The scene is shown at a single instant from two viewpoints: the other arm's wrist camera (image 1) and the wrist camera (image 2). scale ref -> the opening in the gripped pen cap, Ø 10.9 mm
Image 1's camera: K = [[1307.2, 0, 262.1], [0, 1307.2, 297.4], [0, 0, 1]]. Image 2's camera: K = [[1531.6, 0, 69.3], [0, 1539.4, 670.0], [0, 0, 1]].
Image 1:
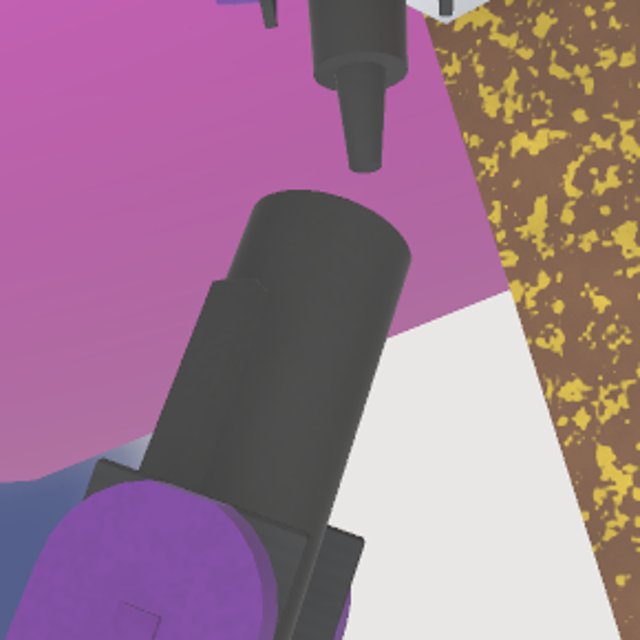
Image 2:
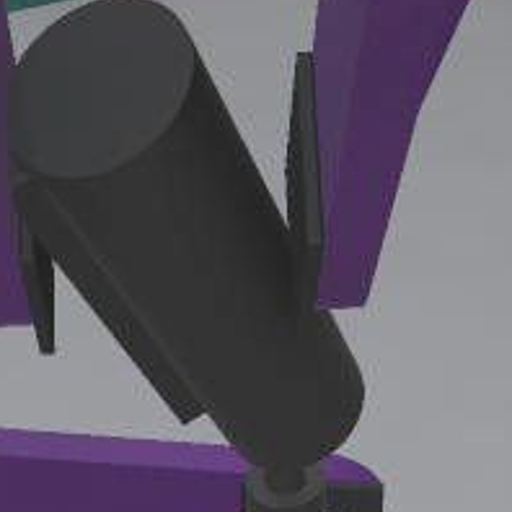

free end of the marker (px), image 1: (365, 167)
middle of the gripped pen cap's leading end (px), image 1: (331, 236)
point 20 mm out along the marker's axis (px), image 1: (376, 390)
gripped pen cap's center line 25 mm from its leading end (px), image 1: (240, 494)
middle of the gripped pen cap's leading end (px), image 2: (292, 403)
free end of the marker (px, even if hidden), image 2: (281, 420)
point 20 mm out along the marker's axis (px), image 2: (271, 268)
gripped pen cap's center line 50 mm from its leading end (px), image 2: (103, 98)
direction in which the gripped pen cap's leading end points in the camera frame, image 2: [0.40, 0.29, 0.87]
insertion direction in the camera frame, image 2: [0.16, 0.58, 0.80]
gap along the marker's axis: 5.7 mm
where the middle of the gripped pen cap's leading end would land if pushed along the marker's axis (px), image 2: (294, 443)
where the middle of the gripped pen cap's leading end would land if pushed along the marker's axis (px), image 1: (328, 176)
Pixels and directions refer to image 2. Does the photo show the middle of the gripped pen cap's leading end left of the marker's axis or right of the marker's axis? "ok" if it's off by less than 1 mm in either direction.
right
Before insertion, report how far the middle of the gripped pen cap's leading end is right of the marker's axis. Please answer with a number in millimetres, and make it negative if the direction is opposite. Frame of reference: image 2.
1.2
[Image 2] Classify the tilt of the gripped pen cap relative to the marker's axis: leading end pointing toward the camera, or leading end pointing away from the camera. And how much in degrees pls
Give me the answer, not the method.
away, 17°
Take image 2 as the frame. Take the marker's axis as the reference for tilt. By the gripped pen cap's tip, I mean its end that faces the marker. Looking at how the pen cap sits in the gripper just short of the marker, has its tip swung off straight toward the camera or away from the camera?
Its tip has swung 17° away from the camera.
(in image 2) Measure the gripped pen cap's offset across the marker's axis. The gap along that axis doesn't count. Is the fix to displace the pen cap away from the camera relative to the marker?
Yes
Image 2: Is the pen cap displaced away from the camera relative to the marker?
No
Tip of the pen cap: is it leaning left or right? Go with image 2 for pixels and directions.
Right.
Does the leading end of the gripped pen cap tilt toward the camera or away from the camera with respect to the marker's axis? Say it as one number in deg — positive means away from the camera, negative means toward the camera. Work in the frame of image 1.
12
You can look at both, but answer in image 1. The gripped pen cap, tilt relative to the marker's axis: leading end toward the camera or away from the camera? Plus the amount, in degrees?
away, 12°
